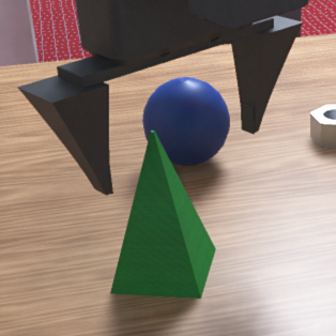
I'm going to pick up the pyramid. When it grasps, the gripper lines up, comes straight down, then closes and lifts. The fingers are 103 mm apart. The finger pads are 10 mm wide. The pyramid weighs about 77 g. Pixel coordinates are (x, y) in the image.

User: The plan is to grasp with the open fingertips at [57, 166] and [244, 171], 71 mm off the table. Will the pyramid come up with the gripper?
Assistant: Yes.
